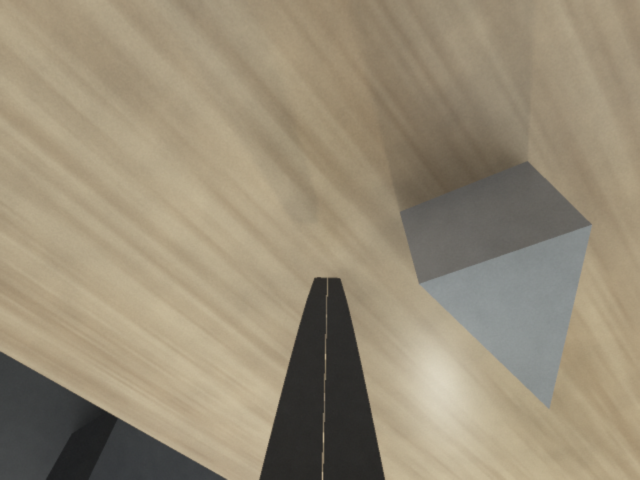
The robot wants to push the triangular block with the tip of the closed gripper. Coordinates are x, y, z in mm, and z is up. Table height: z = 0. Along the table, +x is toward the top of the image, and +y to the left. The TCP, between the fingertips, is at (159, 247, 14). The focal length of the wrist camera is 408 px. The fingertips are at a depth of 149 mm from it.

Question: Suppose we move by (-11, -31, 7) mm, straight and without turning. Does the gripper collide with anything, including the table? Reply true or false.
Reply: false

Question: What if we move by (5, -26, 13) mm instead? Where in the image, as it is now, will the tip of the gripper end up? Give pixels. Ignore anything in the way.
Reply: (405, 299)

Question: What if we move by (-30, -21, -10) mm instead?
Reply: (375, 325)

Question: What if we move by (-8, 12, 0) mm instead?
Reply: (294, 299)
